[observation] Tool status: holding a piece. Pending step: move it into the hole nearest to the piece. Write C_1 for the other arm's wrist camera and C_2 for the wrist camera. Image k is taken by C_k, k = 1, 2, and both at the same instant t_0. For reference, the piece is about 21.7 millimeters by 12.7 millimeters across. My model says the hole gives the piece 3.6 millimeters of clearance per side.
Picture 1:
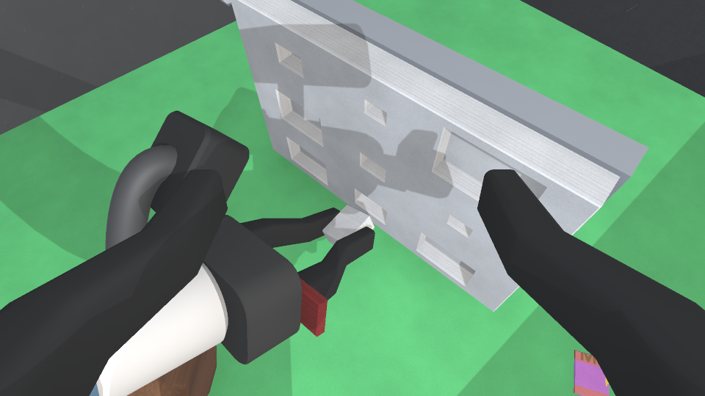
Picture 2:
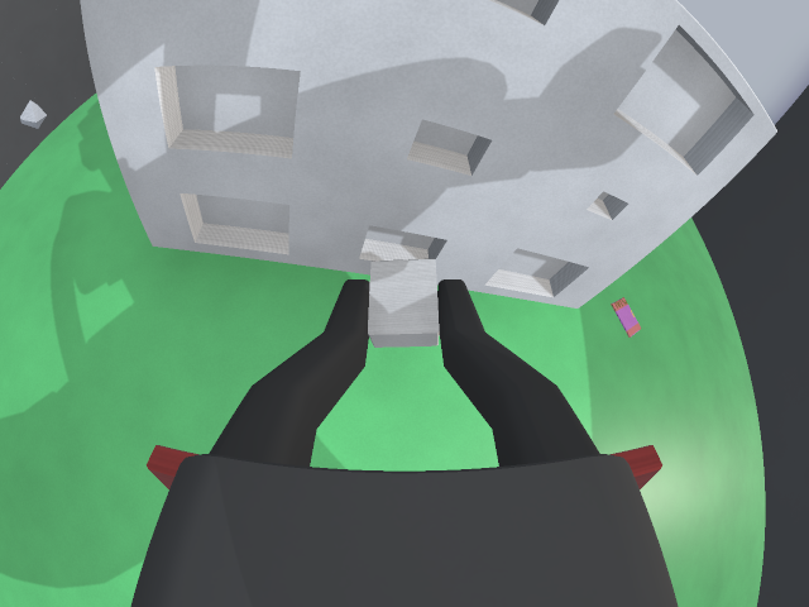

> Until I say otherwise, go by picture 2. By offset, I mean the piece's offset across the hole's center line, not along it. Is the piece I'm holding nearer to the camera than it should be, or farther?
It's nearer than it should be.
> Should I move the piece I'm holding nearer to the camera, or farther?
I should move it farther.
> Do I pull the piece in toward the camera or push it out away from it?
Push it out away from the camera, 2 mm.
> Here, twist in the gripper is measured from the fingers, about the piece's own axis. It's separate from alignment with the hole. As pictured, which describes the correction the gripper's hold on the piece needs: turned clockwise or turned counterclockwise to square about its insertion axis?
It needs to be turned clockwise.
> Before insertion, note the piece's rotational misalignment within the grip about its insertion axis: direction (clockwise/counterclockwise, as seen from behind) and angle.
Counterclockwise, 4.3°
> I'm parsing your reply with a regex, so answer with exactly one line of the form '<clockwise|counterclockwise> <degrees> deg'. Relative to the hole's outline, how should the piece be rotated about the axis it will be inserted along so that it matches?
clockwise 20.6 deg
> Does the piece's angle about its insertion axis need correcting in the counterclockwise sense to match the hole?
No.
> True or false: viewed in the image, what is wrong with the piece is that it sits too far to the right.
True
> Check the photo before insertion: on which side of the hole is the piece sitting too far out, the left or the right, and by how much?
The right, 1 mm
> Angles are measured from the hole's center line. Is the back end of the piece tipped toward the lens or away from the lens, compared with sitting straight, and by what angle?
Away from the lens, 2.5°
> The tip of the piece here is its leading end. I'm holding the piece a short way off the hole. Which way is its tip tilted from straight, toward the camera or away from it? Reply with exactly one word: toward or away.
toward
